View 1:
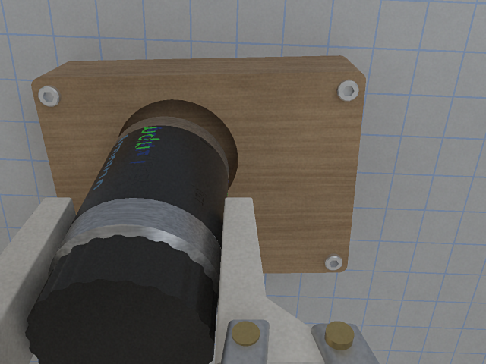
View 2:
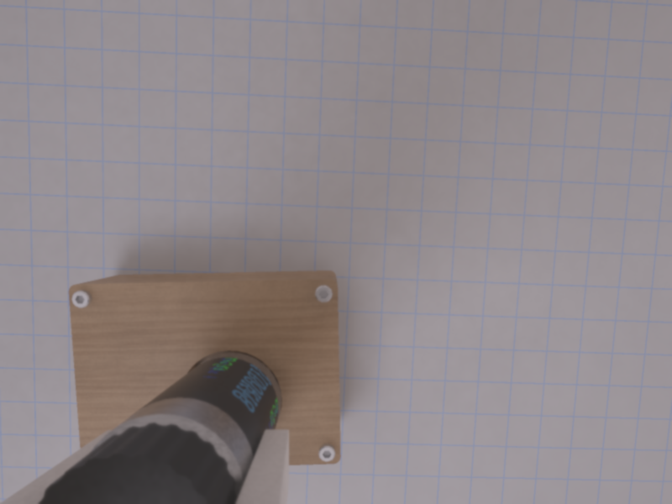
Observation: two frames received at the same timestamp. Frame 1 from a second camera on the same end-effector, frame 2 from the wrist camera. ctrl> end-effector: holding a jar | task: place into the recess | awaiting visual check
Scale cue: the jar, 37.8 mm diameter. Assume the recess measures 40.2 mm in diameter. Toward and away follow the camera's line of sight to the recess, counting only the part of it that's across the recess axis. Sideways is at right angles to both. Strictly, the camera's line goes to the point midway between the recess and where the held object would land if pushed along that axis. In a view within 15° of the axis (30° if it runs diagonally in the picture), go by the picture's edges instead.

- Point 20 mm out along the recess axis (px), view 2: [213, 430]
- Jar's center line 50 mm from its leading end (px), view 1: [140, 278]
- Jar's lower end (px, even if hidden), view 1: [170, 167]

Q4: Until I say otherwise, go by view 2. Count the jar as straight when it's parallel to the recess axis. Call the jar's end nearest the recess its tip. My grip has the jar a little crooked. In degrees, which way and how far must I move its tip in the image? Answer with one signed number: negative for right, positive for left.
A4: 4°

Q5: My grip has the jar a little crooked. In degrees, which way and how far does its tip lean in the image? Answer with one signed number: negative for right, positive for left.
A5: -4°

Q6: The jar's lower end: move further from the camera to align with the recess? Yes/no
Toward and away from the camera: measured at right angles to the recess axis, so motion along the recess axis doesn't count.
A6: Yes

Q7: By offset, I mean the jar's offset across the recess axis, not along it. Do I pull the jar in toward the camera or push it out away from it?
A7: Push it out away from the camera, 2 mm.
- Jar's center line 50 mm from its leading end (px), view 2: [169, 487]
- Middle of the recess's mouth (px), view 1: [177, 159]
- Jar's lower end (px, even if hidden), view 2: [232, 401]
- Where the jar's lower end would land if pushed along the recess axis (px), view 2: [235, 396]

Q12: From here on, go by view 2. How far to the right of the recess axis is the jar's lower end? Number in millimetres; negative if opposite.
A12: 1

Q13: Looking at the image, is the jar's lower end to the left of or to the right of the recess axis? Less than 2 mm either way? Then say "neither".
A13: neither
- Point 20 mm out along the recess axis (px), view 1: [167, 186]
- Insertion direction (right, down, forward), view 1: [0.01, -0.44, 0.90]
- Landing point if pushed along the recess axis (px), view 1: [172, 163]
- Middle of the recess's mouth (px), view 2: [230, 400]

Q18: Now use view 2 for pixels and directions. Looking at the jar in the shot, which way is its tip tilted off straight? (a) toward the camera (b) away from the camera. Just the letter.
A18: b

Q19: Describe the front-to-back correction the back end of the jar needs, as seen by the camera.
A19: Leaning away from the camera

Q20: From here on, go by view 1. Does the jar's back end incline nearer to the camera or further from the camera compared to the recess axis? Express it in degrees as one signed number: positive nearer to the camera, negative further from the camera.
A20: -5

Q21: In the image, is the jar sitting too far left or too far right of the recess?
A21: Left
